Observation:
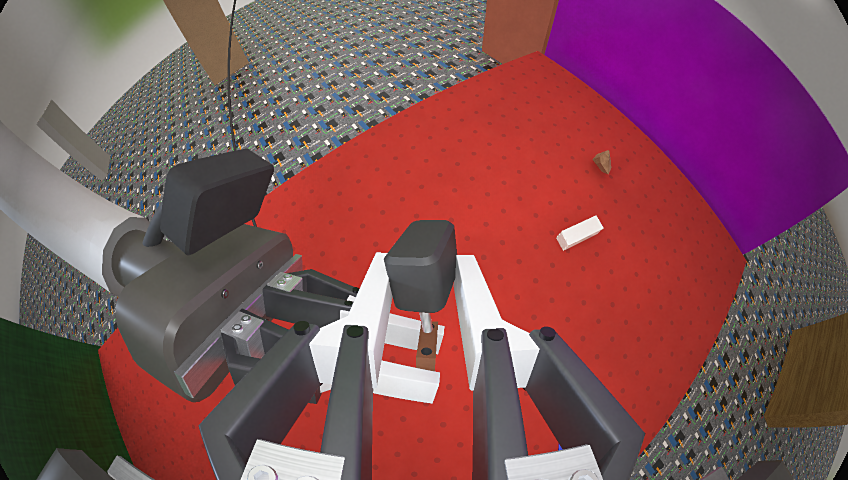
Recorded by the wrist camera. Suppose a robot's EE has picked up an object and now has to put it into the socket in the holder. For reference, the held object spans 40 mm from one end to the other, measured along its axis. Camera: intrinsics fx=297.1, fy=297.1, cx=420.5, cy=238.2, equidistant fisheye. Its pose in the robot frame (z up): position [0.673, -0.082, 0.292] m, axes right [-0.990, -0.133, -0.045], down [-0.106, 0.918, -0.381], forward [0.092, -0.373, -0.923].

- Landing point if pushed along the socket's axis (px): (432, 342)
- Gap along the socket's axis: 16.2 mm
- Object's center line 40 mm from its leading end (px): (420, 237)
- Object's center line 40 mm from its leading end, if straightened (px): (438, 233)

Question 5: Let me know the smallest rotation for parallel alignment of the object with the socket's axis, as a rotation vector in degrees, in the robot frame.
[5, -6, -7]

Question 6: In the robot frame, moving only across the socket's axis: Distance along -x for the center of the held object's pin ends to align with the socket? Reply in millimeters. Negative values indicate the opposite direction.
-2.3

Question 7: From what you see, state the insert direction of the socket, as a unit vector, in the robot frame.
[-0.04, 0.71, -0.70]

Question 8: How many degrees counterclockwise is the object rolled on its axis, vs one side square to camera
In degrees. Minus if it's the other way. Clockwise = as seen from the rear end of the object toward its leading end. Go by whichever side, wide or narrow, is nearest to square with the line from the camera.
-21

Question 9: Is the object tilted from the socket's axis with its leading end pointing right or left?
Right

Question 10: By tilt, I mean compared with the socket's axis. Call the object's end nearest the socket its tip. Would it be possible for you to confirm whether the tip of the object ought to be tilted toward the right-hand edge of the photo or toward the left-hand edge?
It ought to be tilted toward the left-hand edge.

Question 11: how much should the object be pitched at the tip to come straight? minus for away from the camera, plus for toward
+4°

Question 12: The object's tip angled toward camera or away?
away

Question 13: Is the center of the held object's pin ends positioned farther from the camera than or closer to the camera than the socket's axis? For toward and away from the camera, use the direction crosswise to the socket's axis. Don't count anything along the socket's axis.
Closer

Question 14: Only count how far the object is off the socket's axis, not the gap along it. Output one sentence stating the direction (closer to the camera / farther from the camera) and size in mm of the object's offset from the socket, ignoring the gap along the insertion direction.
The object is 2.8 mm closer to the camera.

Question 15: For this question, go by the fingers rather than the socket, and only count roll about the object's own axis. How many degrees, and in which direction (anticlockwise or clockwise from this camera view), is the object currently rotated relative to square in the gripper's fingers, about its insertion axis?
16°, clockwise

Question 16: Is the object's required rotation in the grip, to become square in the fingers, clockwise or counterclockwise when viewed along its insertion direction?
Counterclockwise

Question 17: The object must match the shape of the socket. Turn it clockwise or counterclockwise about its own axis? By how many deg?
Counterclockwise, 12°
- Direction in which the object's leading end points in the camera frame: [0.14, 0.89, 0.43]
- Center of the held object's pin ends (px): (433, 315)
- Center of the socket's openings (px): (428, 338)
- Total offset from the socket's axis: 3.5 mm
